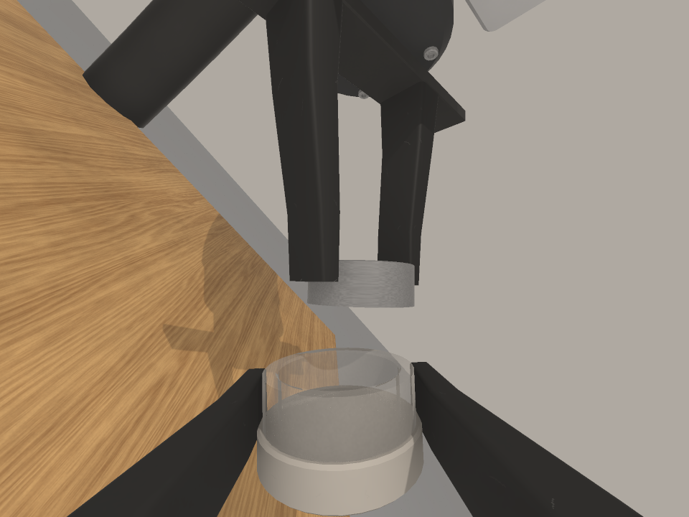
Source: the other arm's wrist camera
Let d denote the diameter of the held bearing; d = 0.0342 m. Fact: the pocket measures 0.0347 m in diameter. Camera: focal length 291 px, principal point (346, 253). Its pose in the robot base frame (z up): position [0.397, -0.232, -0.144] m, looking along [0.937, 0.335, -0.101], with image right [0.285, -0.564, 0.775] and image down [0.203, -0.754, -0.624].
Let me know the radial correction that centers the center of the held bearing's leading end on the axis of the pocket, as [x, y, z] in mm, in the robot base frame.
[-9.3, 1.8, -4.6]
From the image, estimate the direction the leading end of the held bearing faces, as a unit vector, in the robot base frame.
[0.09, -0.77, -0.63]
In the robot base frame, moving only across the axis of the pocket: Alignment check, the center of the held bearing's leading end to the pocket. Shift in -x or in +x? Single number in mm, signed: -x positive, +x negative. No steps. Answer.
+9
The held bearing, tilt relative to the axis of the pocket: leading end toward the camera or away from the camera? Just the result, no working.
Toward
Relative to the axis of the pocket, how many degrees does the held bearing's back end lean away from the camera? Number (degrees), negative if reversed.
+3
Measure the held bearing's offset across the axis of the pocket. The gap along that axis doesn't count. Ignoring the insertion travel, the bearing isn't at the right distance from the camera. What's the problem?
It's too far from the camera.
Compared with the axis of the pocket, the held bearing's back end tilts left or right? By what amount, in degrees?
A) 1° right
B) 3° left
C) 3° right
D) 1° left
C
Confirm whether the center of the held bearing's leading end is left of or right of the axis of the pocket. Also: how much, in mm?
Right, 7 mm
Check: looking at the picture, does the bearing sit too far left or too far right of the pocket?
Too far right
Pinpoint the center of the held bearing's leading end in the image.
(360, 303)
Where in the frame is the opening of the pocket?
(338, 366)
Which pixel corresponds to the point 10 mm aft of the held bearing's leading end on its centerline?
(360, 272)
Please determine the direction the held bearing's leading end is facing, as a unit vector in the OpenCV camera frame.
[-0.03, 0.99, -0.12]
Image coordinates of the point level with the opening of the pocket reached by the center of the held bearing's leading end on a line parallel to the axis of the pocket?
(362, 358)
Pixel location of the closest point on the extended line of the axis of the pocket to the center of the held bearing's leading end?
(337, 307)
